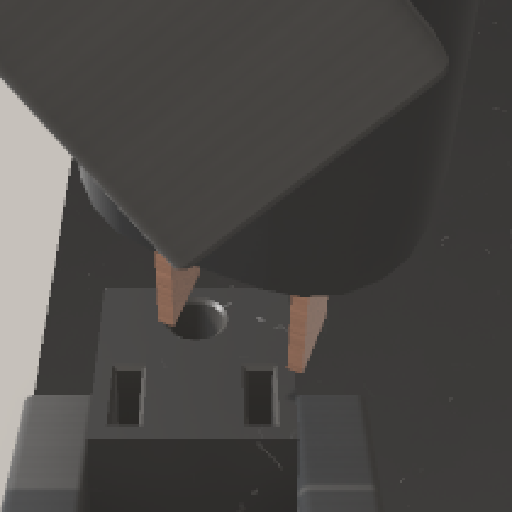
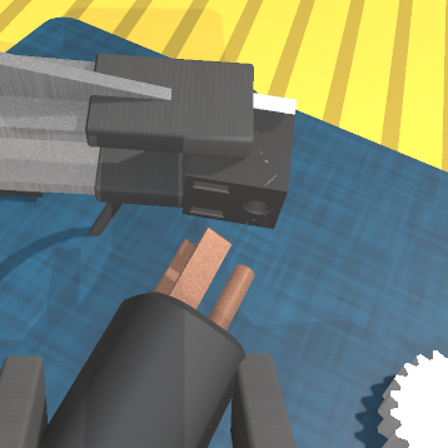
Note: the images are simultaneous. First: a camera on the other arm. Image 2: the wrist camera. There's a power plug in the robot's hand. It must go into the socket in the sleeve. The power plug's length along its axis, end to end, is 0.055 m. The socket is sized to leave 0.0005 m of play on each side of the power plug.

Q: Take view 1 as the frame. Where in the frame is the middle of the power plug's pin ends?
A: (262, 277)

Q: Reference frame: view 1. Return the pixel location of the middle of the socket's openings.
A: (194, 357)

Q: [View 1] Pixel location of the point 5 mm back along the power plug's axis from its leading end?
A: (263, 247)

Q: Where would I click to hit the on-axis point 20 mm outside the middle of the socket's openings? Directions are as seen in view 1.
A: (193, 187)

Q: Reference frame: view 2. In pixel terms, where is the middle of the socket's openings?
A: (231, 203)

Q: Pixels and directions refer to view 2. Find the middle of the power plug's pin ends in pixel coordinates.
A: (225, 254)

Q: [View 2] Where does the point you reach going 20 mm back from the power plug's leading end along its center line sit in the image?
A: (183, 331)

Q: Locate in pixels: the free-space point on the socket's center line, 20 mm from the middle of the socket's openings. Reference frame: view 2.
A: (220, 288)

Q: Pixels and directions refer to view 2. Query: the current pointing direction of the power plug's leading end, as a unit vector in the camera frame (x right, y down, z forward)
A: [0.49, -0.75, 0.45]

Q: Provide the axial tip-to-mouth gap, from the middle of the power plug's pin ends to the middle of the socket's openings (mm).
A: 9.5

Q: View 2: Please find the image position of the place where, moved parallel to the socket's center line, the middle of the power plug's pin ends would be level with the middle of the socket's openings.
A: (230, 216)

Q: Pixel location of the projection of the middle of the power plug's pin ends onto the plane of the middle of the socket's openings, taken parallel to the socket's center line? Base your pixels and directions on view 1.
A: (261, 354)

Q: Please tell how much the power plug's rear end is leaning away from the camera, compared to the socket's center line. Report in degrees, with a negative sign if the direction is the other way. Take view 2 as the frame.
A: -1

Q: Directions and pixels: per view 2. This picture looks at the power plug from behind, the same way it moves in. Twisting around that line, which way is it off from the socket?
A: Clockwise.

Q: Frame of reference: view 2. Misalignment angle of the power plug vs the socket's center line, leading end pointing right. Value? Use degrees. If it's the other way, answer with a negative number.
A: 19

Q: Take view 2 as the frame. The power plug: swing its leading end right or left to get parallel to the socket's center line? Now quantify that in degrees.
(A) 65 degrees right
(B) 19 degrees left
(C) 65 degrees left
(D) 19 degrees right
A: B

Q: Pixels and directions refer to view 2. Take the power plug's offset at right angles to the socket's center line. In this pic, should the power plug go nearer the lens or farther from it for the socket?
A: Nearer
